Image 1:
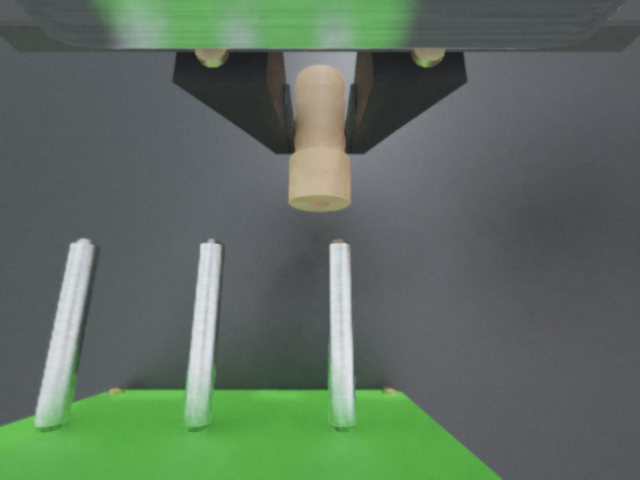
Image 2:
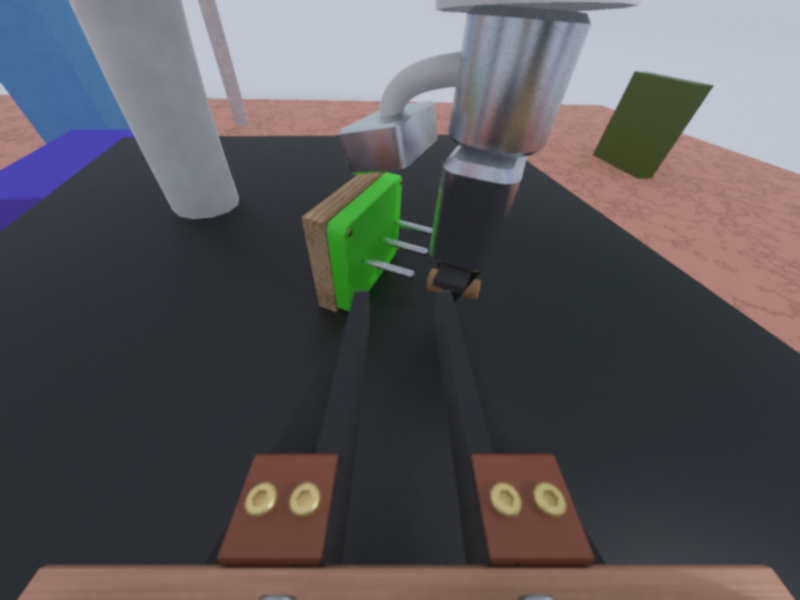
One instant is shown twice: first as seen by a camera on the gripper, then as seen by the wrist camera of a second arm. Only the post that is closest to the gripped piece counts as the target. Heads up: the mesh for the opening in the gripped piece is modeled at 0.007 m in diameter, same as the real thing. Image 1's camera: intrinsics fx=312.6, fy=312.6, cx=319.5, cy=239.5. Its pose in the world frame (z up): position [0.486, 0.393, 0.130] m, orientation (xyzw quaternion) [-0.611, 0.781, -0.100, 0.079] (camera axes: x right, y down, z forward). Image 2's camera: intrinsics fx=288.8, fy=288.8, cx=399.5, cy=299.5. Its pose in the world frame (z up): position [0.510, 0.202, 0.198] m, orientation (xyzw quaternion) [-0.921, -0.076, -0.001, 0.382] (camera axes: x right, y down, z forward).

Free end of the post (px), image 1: x=339, y=240
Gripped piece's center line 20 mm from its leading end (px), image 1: x=320, y=140
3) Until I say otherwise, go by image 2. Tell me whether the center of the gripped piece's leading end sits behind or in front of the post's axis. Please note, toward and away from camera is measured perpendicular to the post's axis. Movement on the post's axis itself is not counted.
Behind
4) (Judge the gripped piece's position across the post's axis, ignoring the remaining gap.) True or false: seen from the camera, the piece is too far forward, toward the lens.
False
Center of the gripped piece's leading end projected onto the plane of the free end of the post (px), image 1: x=319, y=243
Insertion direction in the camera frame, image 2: [-0.93, -0.30, 0.22]
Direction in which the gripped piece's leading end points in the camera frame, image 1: [0.00, 0.99, -0.16]
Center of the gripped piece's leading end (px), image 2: x=430, y=279
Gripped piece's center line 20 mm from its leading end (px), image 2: x=453, y=284
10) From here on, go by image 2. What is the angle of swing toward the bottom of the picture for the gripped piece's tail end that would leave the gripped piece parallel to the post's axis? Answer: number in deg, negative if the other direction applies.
4
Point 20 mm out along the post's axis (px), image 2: x=437, y=282
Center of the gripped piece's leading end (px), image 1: x=319, y=204
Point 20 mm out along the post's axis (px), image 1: x=338, y=174
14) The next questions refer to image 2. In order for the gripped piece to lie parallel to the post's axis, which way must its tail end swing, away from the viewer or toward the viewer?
Away
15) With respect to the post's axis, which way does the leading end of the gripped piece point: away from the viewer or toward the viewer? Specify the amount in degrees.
4° away
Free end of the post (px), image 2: x=414, y=275
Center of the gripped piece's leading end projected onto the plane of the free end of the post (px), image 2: x=416, y=275
